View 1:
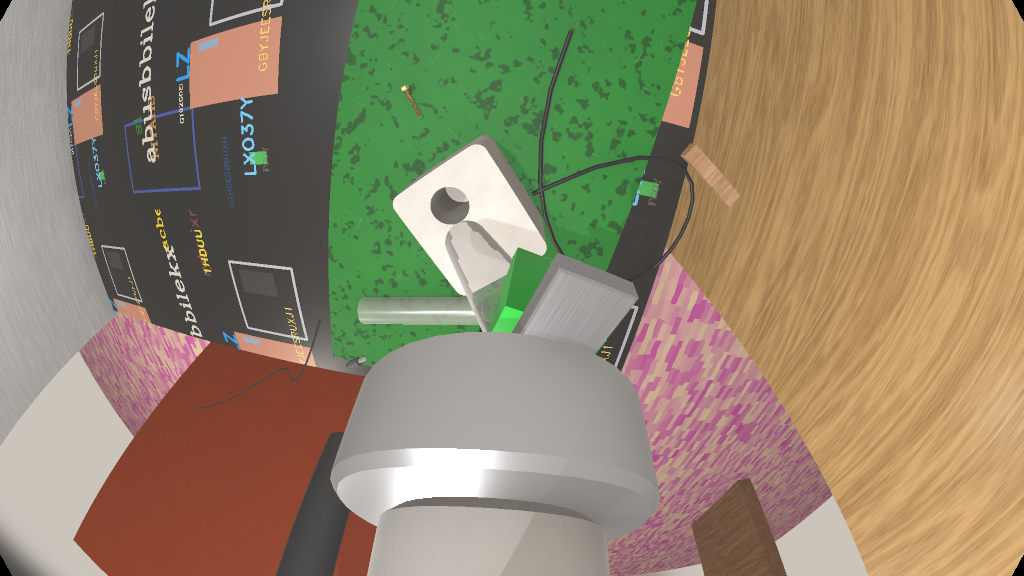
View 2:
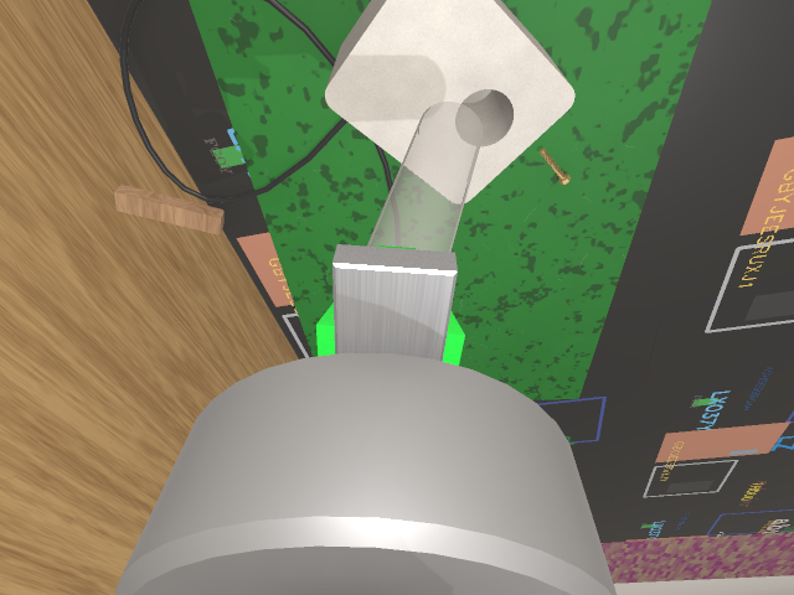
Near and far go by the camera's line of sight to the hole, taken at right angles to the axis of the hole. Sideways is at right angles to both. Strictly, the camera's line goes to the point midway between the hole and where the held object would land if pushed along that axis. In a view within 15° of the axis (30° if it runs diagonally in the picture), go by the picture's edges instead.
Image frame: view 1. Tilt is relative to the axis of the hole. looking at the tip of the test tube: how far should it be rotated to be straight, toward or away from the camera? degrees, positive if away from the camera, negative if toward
-13°
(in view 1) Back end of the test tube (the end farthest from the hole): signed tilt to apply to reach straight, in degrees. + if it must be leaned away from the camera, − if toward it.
13°
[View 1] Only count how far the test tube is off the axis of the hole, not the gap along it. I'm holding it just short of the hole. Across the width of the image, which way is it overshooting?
To the right.
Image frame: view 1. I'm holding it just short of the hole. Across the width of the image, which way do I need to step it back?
To the left.
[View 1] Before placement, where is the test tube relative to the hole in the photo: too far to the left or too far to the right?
It's too far to the right.
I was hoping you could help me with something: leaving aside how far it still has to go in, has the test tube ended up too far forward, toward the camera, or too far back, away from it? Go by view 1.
back
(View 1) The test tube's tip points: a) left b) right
a
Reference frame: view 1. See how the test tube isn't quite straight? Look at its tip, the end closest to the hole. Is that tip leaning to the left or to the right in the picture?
Left
